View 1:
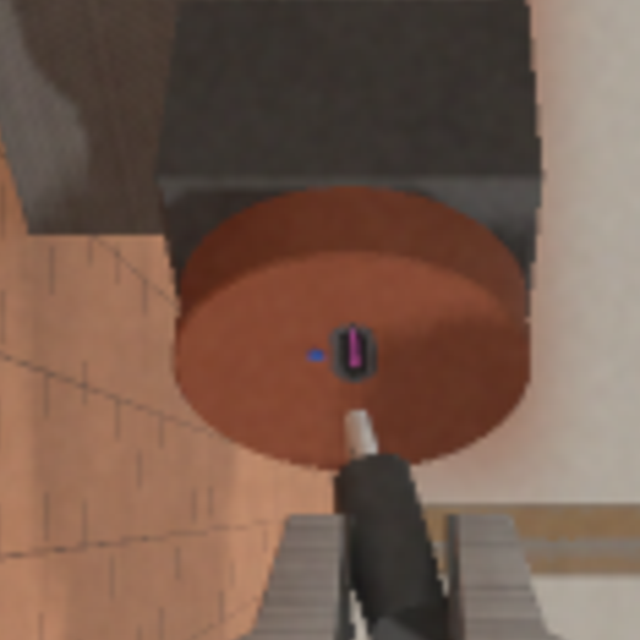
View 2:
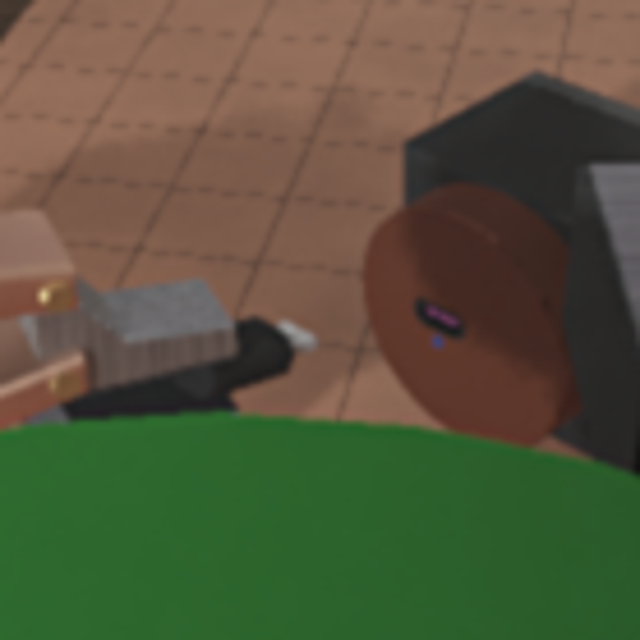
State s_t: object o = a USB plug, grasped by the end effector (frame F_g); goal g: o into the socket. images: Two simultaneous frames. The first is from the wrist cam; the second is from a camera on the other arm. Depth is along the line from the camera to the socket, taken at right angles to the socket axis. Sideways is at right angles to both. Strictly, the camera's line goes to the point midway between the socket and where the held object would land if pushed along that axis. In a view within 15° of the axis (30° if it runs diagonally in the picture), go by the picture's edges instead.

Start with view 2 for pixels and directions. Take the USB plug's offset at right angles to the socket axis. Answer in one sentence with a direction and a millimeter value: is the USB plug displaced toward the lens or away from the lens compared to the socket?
It is displaced 8.1 mm away from the lens.

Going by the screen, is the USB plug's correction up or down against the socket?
The correction is down on the screen.

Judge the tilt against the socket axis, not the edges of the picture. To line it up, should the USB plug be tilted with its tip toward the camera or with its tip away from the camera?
Tilt it 9° with its tip toward the camera.

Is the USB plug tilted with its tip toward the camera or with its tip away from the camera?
It's tilted 9° with its tip away from the camera.

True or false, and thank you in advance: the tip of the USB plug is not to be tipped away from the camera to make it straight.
True

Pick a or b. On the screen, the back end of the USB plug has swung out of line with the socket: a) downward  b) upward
b

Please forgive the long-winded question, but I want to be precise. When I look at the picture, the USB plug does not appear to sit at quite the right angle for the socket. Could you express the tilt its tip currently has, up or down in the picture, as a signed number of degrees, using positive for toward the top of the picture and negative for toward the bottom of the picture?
-10°

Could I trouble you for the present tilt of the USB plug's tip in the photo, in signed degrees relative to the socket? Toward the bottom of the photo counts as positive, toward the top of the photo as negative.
+10°
